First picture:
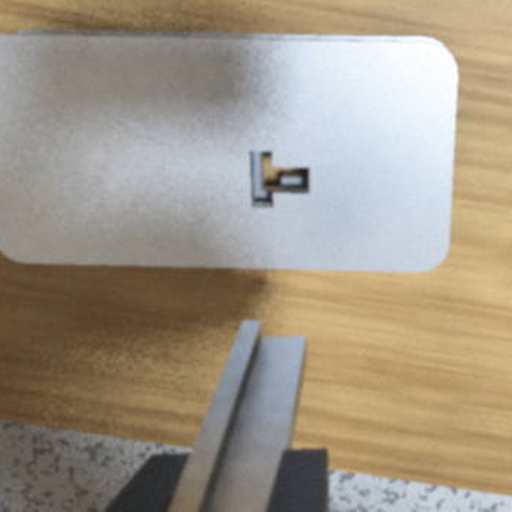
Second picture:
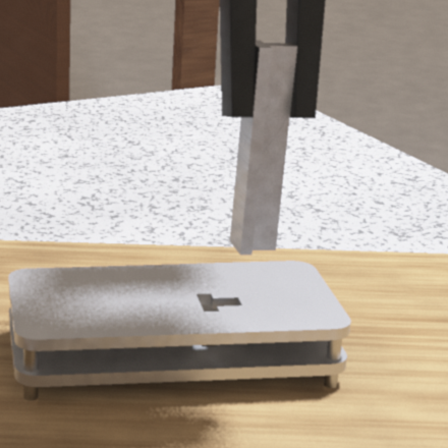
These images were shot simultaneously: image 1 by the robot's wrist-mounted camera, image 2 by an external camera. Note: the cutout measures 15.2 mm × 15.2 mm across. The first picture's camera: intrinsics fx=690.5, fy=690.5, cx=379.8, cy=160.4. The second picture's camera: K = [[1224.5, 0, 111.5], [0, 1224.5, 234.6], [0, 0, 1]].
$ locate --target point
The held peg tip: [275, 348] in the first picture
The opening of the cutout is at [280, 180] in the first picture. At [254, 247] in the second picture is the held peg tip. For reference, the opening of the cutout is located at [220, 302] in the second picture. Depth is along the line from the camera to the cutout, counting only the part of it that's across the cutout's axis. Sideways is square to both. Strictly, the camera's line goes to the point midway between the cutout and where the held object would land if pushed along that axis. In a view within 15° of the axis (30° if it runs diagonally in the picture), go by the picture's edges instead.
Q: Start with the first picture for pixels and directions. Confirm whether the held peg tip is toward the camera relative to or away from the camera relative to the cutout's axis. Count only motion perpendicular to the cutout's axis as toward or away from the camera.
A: Away
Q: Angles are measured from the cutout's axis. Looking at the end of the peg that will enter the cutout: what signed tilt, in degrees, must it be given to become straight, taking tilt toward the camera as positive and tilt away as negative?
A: 4°
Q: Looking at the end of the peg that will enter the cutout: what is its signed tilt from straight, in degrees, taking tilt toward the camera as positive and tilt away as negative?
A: -4°
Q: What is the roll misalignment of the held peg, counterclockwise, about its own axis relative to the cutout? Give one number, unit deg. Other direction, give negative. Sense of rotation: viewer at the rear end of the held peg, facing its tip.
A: 2
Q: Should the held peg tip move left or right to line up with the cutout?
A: Left
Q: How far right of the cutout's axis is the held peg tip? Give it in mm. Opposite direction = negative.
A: 13.7
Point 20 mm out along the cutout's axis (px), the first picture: [266, 205]
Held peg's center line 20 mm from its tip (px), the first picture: [262, 397]
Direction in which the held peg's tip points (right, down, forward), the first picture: [-0.02, -0.21, 0.98]
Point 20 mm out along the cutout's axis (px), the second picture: [223, 252]
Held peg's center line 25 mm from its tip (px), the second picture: [261, 176]
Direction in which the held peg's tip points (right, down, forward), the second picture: [-0.06, 0.94, 0.32]
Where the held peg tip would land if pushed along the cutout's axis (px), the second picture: [247, 336]
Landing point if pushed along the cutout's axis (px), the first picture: [296, 282]
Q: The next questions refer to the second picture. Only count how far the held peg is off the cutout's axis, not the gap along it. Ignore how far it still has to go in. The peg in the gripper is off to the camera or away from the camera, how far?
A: To the camera, 26.6 mm.
